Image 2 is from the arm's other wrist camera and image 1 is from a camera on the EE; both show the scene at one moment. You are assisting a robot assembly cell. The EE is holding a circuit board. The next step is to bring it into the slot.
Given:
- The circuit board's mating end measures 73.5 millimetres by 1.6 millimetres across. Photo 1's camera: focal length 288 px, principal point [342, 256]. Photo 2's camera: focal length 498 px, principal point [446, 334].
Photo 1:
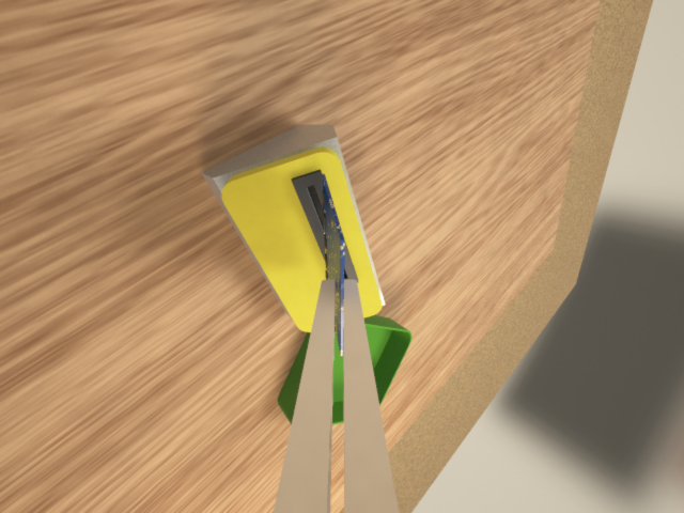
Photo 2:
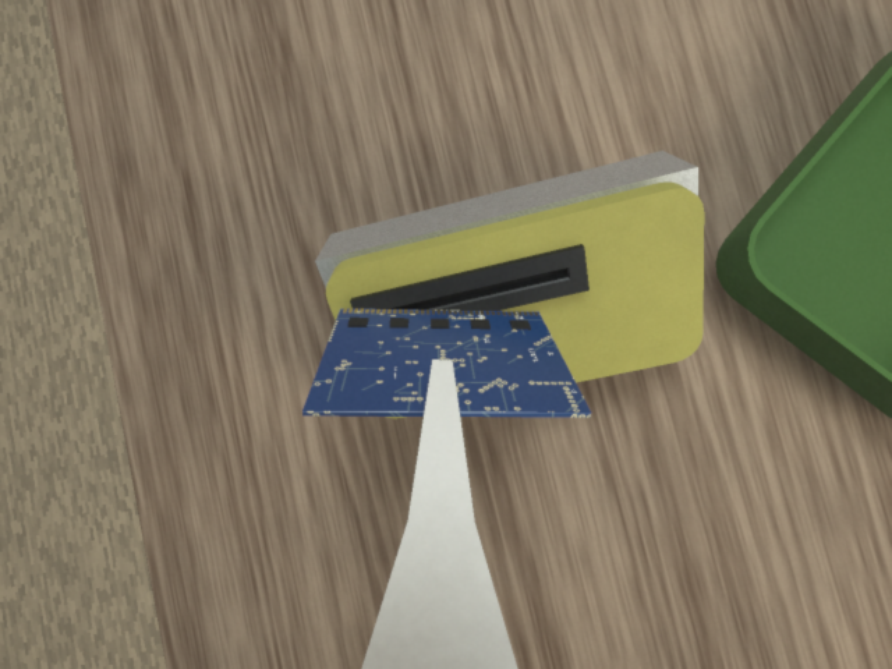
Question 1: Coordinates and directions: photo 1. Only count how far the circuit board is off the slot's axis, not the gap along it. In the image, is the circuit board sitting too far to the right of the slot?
No
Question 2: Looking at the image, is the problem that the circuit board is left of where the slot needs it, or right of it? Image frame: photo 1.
It's left of it.
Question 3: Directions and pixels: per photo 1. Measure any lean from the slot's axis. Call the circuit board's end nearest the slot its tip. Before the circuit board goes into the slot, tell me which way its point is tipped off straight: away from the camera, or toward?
Toward
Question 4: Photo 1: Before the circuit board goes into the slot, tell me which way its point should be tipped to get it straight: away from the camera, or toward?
Away
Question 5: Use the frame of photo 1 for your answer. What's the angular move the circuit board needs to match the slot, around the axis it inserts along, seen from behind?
16 degrees counterclockwise
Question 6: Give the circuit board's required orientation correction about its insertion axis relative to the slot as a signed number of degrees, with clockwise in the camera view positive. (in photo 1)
-16°
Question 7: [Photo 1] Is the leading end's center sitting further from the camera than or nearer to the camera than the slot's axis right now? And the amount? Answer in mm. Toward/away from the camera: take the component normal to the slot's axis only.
11.0 mm nearer
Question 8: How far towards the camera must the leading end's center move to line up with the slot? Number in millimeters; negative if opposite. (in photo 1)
-11.0
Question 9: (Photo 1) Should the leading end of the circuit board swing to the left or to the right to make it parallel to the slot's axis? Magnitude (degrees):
4° right
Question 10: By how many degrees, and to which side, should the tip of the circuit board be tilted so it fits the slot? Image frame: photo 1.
4° to the right
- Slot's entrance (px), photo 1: [329, 238]
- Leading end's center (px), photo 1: [325, 230]
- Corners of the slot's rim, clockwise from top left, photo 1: [307, 188], [313, 186], [347, 278], [342, 279]
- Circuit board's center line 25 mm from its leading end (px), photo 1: [330, 254]
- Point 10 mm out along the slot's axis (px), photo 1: [330, 246]
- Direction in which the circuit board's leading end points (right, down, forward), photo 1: [-0.16, -0.60, 0.78]
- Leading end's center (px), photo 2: [440, 311]
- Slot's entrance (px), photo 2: [469, 296]
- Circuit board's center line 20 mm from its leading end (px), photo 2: [442, 336]
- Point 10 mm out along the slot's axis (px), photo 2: [470, 308]
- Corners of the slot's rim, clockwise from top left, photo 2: [373, 313], [567, 269], [568, 278], [376, 321]
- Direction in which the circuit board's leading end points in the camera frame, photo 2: [-0.04, -0.44, 0.90]
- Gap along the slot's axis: 7.9 mm
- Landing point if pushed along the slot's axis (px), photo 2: [440, 302]
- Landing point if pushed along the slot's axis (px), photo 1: [324, 224]
